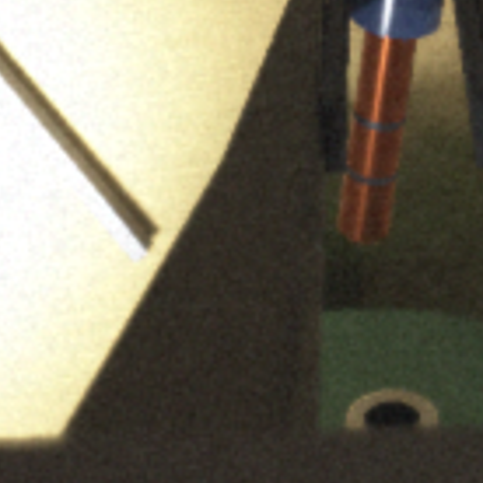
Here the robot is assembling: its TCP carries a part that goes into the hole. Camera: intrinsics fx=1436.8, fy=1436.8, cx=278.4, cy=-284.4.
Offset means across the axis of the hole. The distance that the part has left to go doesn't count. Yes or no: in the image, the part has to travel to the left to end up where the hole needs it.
No
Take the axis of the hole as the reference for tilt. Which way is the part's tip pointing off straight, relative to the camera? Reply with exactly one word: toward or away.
away
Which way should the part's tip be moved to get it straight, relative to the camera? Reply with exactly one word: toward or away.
toward
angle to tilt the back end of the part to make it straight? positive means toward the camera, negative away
-9°
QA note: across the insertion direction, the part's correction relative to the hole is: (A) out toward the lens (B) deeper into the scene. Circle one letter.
A
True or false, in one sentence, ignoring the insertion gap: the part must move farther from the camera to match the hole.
False, it must not move farther from the camera.
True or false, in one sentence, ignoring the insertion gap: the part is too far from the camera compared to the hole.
True, it is too far from the camera.
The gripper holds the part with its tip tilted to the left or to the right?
The tip is tilted to the left.
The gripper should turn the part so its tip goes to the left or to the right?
So the tip goes to the right.
